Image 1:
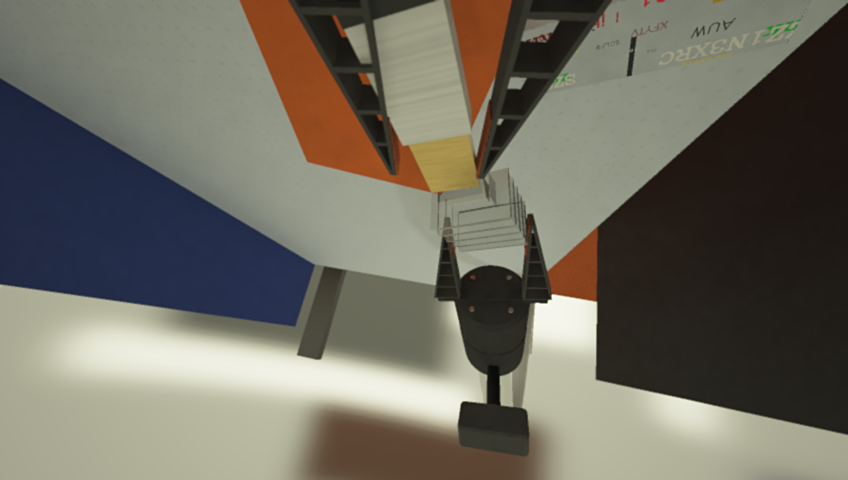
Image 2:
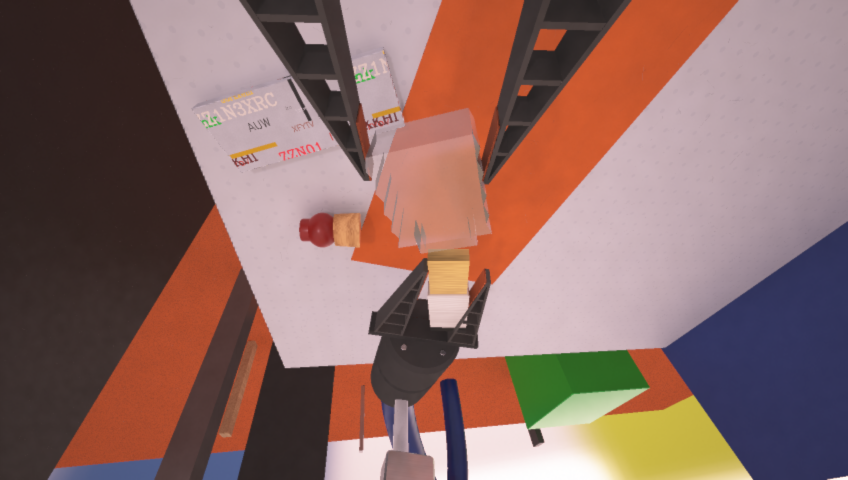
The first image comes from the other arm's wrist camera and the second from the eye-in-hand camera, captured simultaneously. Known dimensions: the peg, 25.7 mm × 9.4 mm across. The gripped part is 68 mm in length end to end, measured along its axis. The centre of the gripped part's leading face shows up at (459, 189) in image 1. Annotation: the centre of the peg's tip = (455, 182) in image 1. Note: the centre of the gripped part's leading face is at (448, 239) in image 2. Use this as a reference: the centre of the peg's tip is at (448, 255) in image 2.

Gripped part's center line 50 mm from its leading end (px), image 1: (486, 221)
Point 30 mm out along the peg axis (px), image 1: (465, 210)
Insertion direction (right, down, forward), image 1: [-0.29, -0.42, -0.86]
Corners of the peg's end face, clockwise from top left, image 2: (427, 249), (468, 249), (469, 261), (427, 261)
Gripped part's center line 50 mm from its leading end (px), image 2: (428, 166)
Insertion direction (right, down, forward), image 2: [0.06, 0.66, 0.75]
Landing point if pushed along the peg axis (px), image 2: (448, 251)
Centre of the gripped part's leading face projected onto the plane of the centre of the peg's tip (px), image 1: (455, 177)
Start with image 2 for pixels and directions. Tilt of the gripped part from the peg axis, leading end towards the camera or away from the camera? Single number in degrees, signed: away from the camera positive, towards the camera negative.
-5.3
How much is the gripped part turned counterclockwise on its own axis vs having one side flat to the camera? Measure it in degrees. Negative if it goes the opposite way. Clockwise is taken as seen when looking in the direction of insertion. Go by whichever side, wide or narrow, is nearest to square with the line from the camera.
-9.1
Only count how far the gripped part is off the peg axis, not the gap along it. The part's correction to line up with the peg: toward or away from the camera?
Toward
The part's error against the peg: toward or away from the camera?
Away
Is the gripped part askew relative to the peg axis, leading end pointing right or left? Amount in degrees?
Right, 11.2°
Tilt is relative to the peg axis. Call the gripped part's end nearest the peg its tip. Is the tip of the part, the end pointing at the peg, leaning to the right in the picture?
Yes
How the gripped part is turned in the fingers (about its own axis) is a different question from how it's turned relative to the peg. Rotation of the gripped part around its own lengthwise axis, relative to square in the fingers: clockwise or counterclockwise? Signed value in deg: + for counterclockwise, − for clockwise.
-1.1
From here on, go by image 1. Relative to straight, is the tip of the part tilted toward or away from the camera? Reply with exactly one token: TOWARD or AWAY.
TOWARD
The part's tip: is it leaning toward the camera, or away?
toward
